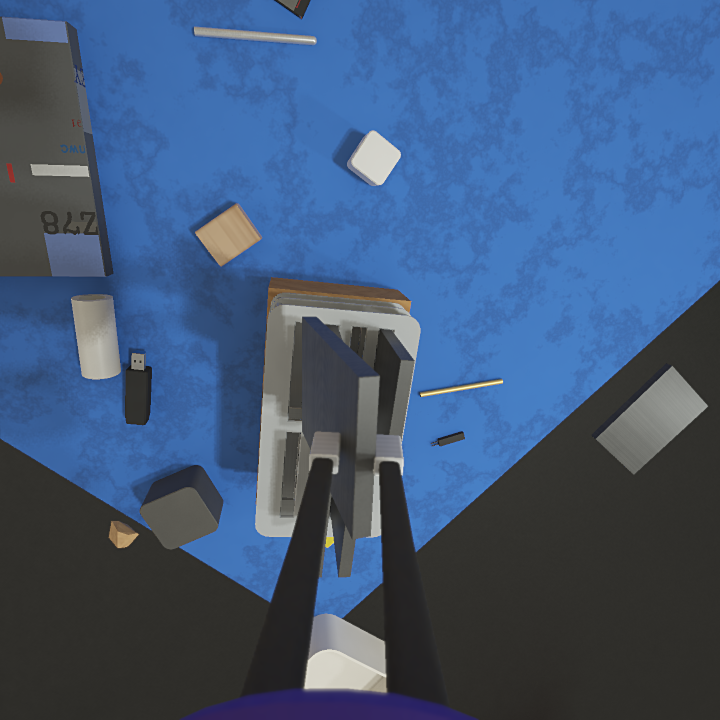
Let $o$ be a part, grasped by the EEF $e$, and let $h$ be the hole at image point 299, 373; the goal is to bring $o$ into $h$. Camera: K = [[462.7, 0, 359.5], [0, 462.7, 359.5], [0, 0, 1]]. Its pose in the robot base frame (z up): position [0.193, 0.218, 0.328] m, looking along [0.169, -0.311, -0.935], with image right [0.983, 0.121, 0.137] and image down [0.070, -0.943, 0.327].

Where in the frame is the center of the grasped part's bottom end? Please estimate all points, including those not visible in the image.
(308, 375)

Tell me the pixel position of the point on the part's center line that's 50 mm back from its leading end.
(335, 417)

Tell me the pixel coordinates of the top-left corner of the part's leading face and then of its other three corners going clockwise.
(301, 316), (316, 316), (314, 429), (301, 430)

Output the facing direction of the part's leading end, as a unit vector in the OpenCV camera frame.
[-0.32, -0.30, 0.90]

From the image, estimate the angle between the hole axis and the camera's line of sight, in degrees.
20.8°

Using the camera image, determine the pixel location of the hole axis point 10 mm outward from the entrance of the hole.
(299, 380)

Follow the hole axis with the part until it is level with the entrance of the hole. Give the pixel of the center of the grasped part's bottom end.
(306, 352)

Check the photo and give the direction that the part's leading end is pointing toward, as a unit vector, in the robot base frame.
[-0.18, -0.04, -0.98]

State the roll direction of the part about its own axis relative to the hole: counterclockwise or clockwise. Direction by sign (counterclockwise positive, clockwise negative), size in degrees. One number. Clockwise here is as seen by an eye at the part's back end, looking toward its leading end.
4.4

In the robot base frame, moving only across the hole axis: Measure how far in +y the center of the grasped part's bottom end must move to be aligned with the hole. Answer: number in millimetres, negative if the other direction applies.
-13

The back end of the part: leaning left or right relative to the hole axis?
Right

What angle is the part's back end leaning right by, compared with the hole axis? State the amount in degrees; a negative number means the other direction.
10.5

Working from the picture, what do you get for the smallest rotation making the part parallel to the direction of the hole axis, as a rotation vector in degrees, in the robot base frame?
[2, -10, 0]

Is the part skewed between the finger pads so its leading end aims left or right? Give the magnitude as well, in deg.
Left, 19.4°

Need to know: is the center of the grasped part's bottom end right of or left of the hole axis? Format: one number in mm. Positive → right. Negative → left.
5

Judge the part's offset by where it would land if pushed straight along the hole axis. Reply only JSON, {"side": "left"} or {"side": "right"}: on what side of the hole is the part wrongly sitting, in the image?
{"side": "right"}

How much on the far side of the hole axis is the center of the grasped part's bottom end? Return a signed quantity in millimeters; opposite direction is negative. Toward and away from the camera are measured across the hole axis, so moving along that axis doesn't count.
-13

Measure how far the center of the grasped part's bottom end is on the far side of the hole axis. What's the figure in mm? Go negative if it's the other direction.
-13
